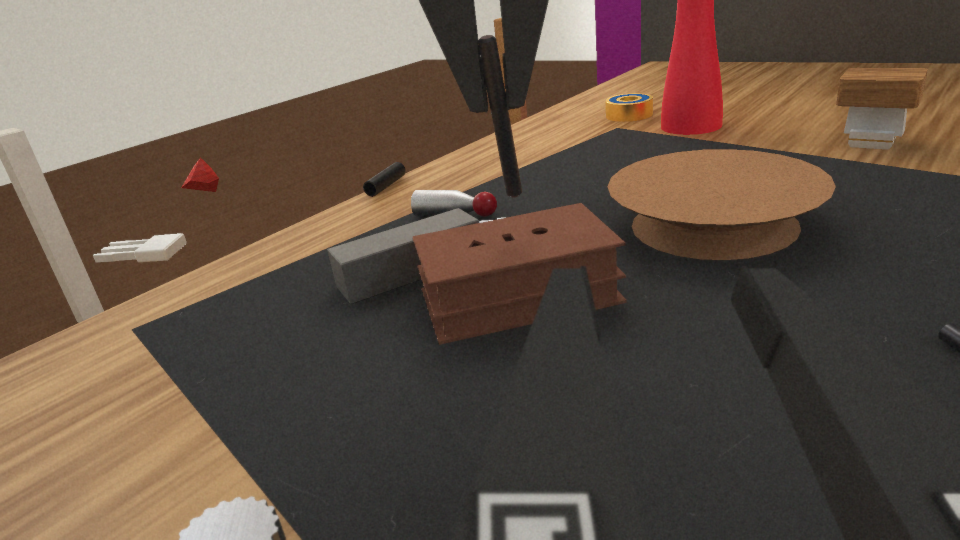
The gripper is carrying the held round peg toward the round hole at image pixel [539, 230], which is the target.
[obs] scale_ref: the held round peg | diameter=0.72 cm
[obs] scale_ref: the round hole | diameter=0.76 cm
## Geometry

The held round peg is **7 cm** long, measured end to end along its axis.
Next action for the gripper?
Swing the held round peg's tail end 4 deg right and 9 deg to the far side, pivoting on its leading end. Shift the held round peg 9.8 mm right. Then push it straight in.
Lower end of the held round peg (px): [514, 194]
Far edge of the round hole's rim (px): [539, 227]
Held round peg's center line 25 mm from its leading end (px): [505, 143]
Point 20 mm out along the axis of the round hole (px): [536, 190]
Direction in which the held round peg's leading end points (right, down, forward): [0.19, 0.80, 0.57]
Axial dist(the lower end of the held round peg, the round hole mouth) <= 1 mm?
No
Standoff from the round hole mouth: 18.8 mm
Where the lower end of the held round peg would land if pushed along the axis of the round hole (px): [518, 232]
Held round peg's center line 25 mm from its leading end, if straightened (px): [509, 140]
